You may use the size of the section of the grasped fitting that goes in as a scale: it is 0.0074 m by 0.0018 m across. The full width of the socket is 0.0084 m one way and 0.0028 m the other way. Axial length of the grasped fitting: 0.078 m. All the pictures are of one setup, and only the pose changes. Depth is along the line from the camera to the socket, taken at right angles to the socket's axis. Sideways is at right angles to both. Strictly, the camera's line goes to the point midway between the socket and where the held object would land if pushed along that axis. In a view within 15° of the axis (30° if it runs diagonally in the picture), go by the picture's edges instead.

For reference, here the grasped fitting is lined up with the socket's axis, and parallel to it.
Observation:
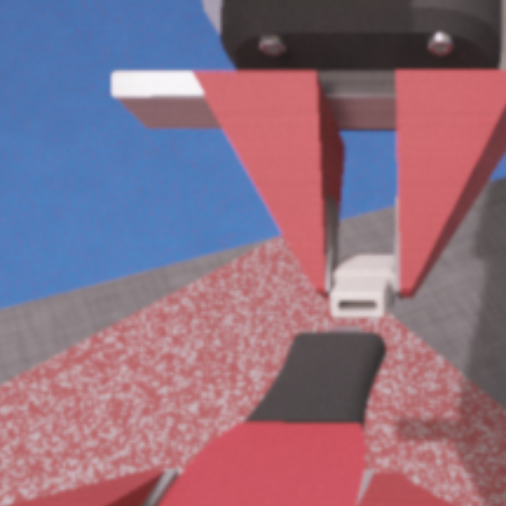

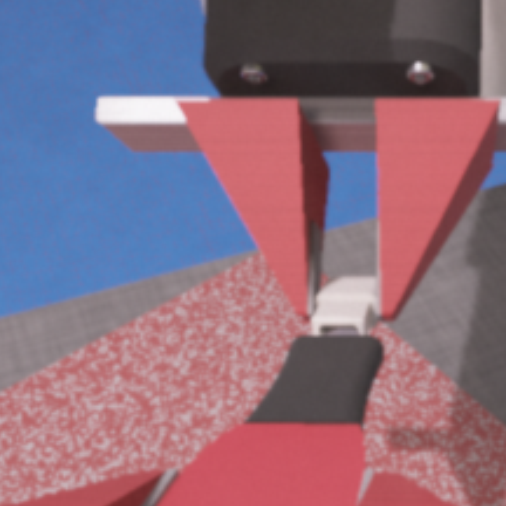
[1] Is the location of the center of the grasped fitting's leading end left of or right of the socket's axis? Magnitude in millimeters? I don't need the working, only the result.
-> 1.5 mm right
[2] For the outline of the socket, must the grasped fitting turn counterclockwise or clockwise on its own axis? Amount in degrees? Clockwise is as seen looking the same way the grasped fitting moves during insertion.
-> 0°
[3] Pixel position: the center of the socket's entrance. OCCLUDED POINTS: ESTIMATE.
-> (338, 330)
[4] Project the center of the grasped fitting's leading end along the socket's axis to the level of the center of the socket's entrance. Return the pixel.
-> (355, 310)

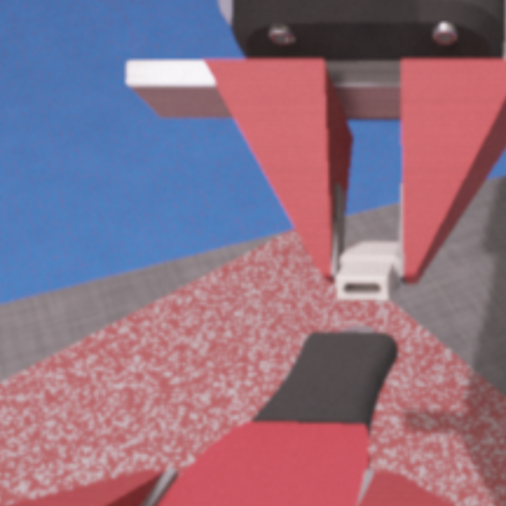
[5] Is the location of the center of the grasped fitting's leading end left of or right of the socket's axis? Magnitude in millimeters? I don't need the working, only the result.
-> 3.2 mm right
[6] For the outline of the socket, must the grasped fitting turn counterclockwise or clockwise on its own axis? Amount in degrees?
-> 0°
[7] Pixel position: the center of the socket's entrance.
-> (362, 288)
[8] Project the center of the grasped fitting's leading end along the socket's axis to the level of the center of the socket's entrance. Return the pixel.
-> (374, 298)

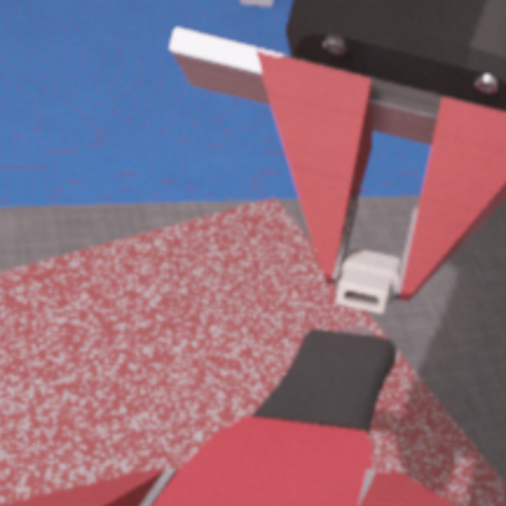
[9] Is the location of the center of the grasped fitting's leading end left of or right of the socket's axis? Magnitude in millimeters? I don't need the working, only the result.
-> 2.0 mm right
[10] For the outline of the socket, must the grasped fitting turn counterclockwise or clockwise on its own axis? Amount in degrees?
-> 7° clockwise
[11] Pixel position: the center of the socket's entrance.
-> (361, 298)
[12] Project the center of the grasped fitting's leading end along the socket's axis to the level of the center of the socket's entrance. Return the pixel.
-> (375, 289)

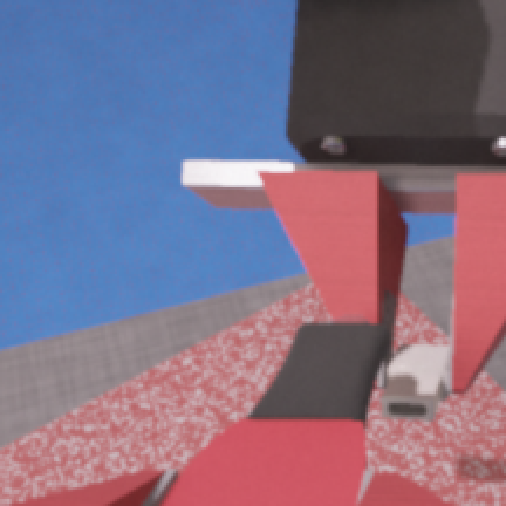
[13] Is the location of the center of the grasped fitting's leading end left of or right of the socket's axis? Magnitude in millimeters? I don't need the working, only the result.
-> 17.8 mm left
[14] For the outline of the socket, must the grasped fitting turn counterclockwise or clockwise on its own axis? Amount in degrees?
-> 0°
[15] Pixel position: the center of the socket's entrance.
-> (407, 409)
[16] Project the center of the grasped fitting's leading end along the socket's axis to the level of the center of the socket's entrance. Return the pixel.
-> (357, 311)

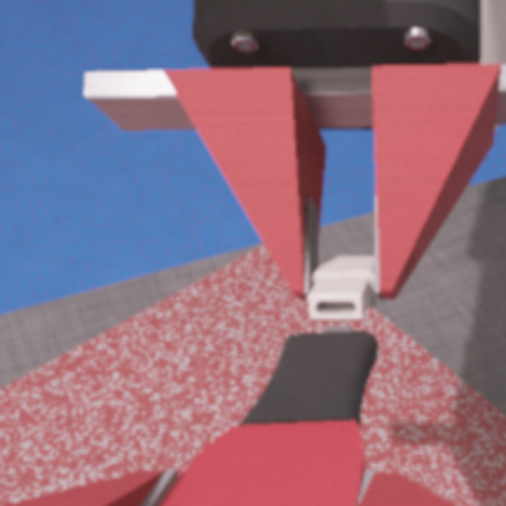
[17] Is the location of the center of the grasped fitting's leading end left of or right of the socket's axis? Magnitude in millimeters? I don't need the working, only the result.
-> 2.4 mm right
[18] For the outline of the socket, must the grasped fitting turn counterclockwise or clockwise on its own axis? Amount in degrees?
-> 2° clockwise
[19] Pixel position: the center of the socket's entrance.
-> (335, 307)
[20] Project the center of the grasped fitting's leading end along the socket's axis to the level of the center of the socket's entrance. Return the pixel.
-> (347, 311)

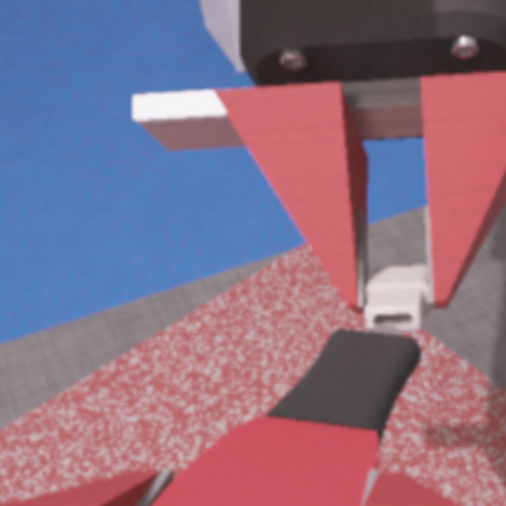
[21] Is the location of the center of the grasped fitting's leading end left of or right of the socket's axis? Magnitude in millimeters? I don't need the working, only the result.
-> 0.4 mm left
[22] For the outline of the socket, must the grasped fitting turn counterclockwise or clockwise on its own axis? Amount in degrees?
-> 7° counterclockwise
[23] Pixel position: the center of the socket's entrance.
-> (392, 320)
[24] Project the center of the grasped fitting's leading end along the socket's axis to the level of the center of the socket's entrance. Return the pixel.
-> (392, 312)
